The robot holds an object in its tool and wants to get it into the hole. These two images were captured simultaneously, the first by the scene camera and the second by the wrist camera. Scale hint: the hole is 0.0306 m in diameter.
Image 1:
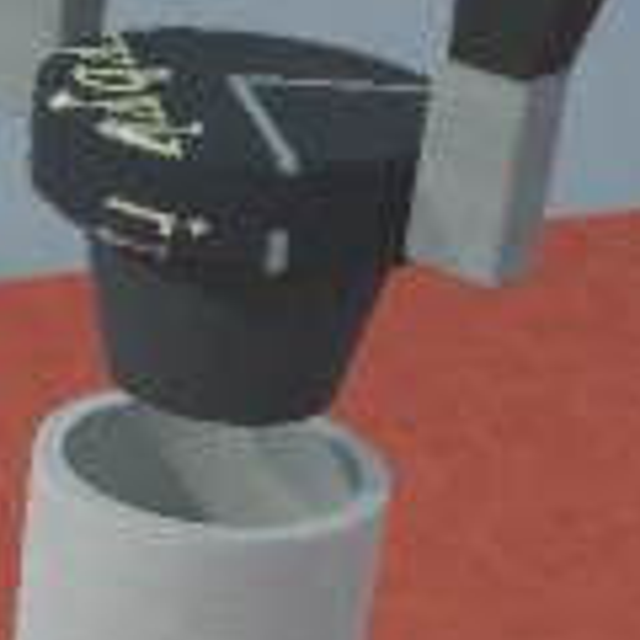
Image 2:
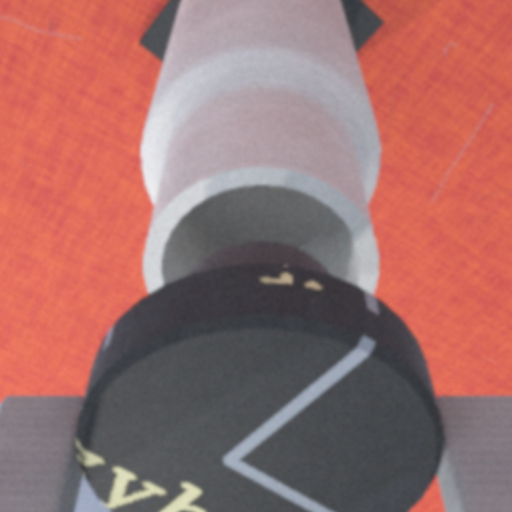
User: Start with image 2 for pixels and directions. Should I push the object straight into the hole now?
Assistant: Yes. It's lined up and straight, so push it straight in.
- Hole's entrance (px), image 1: [212, 459]
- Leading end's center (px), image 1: [221, 377]
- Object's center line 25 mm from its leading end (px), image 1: [253, 133]
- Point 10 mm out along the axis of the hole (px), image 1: [224, 367]
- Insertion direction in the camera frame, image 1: [-0.11, 0.88, 0.47]
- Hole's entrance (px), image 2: [261, 274]
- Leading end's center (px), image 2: [260, 309]
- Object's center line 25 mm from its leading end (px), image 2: [260, 436]
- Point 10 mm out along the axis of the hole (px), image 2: [261, 313]
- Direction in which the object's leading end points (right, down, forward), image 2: [0.00, -0.63, 0.78]
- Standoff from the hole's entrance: 8.9 mm
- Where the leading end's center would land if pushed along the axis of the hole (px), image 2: [260, 274]
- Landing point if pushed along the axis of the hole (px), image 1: [211, 459]
